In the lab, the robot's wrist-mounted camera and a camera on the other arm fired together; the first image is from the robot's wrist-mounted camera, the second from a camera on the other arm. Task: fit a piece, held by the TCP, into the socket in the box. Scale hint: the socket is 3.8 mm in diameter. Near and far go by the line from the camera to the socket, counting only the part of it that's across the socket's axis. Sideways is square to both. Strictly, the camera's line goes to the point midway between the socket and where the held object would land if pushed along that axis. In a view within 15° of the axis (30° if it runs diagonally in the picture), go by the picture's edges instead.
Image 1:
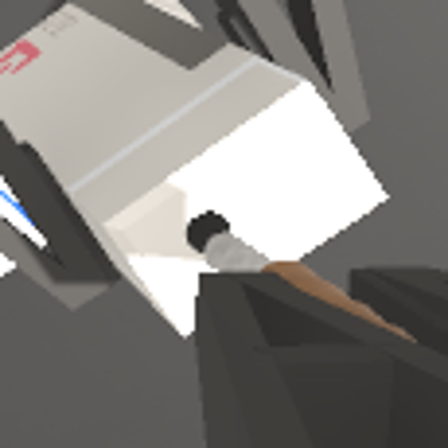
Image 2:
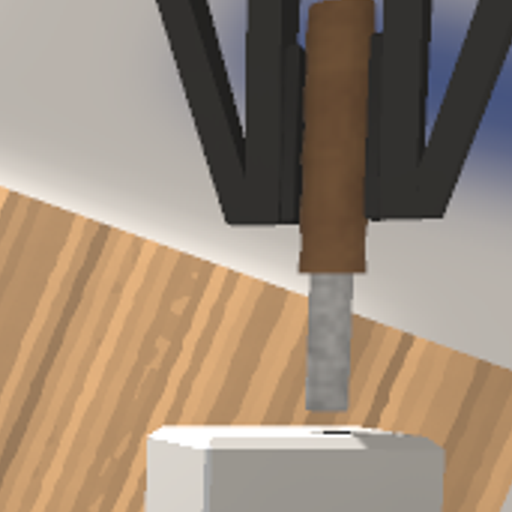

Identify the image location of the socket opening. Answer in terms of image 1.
(208, 232)
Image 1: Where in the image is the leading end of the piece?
(224, 251)
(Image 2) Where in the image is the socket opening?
(332, 432)
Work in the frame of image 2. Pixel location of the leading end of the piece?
(326, 410)
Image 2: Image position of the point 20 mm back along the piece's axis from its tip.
(334, 186)
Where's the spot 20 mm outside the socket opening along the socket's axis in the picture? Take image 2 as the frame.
(341, 206)
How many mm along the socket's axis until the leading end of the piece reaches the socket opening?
1.9 mm
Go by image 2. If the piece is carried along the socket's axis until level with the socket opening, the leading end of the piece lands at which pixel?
(325, 431)
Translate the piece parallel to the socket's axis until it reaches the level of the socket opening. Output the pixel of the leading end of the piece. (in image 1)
(216, 245)
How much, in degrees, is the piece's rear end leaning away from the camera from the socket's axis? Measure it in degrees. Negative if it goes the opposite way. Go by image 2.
-2.3
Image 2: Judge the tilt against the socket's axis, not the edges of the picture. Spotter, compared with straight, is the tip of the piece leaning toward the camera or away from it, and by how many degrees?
Away from the camera, 2.3°
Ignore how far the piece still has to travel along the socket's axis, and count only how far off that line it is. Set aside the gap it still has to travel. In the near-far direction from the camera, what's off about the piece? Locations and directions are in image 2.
It's too far from the camera.
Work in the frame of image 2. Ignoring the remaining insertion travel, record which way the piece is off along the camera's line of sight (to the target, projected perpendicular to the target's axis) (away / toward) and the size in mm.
Away, 1.3 mm
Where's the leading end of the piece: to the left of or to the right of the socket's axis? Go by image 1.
Right
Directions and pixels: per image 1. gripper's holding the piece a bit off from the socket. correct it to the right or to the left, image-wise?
to the left
